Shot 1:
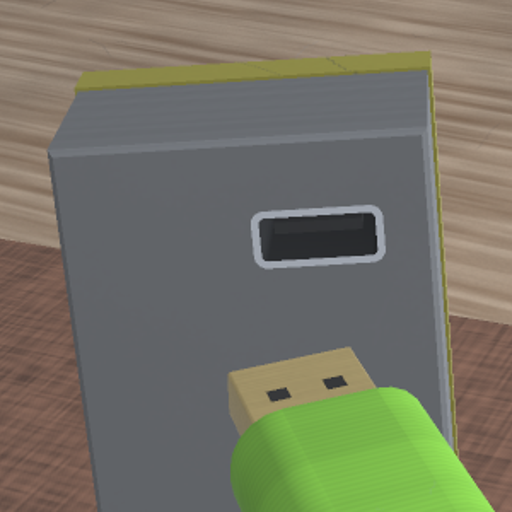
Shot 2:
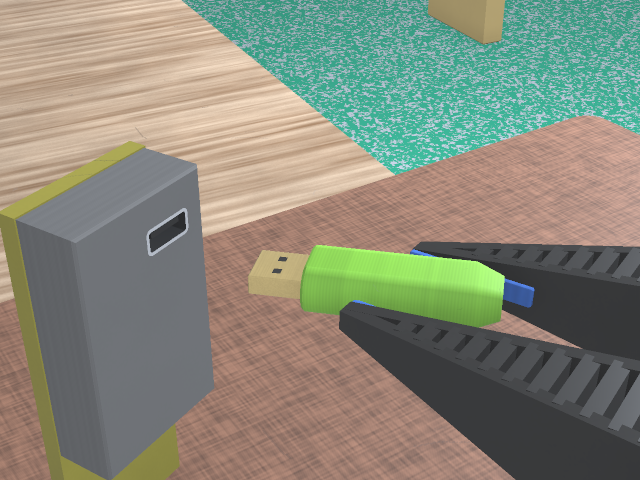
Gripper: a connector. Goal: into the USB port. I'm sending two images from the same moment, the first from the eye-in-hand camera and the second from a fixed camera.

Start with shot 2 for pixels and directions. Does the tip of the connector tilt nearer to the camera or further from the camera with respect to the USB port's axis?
nearer

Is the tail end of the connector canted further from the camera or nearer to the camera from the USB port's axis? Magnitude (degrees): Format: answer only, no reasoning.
16° further
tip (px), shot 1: (290, 379)

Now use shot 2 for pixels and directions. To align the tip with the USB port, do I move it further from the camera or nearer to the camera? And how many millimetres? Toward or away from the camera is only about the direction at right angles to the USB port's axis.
0 mm
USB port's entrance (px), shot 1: (318, 236)
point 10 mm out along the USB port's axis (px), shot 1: (312, 282)
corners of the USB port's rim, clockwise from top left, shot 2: (148, 234), (184, 210), (186, 229), (150, 253)

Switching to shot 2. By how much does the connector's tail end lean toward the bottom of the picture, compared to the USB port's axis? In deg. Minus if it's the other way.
-13

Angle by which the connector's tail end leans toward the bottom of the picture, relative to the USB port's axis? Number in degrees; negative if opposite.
-13
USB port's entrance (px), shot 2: (167, 231)
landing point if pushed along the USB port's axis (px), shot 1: (309, 248)
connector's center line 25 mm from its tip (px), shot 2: (367, 283)
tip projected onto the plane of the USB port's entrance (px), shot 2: (165, 238)
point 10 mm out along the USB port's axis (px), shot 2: (201, 243)
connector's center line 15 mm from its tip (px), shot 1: (339, 466)

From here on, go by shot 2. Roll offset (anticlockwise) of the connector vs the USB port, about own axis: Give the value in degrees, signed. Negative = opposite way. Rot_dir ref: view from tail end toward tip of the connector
-3

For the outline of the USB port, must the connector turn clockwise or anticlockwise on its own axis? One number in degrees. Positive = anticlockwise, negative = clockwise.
3
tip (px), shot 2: (254, 271)

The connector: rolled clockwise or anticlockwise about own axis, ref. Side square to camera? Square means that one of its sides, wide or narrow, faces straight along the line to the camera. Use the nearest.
anticlockwise

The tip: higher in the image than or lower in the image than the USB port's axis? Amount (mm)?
2 mm lower

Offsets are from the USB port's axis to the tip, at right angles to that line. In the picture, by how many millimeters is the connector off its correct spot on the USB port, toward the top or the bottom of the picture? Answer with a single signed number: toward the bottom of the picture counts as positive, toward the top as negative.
+2 mm

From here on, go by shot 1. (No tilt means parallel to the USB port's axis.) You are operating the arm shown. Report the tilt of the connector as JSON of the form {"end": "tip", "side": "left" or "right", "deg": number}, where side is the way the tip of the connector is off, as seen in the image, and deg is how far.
{"end": "tip", "side": "left", "deg": 20}

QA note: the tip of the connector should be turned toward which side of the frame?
Right

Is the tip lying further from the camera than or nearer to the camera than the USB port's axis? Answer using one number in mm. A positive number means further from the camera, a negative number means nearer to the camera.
2

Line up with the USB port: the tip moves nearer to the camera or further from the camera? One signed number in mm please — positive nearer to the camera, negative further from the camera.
2
